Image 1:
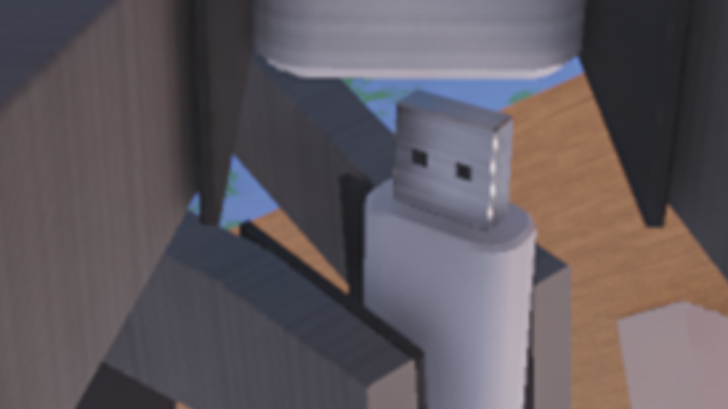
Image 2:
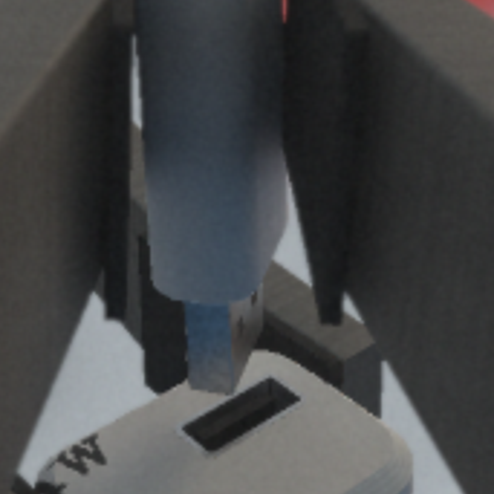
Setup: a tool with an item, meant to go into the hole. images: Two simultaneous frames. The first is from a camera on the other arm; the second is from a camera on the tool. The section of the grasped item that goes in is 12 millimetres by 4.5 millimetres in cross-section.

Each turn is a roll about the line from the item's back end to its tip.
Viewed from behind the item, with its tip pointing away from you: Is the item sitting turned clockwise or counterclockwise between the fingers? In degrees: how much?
clockwise, 18.7 degrees

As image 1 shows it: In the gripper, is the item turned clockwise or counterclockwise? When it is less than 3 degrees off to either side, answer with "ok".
counterclockwise

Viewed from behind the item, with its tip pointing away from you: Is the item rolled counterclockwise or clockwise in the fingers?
clockwise
